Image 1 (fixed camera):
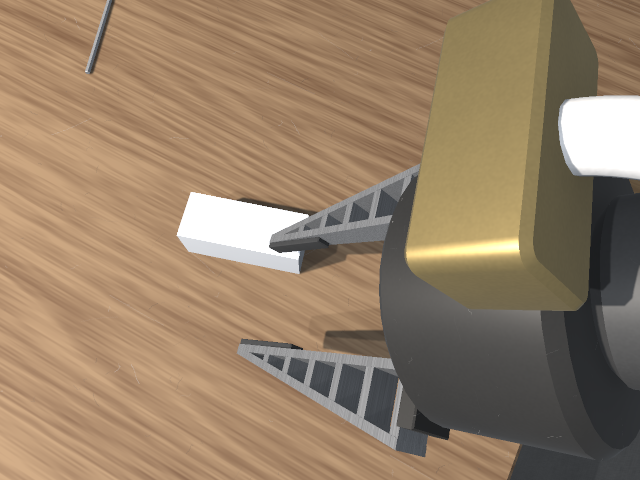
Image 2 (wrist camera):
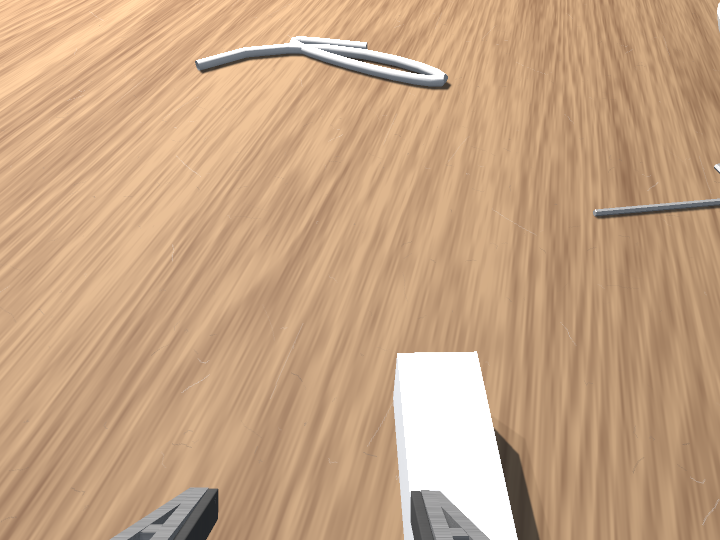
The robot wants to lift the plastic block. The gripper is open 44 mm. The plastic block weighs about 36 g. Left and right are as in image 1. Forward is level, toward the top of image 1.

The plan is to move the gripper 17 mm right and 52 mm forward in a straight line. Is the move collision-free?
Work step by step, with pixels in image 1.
Path of the gripper's tip: (260, 294) to (299, 193)
Height above the table: 37 mm to 37 mm
Nothing is in the way.
Answer: Yes.
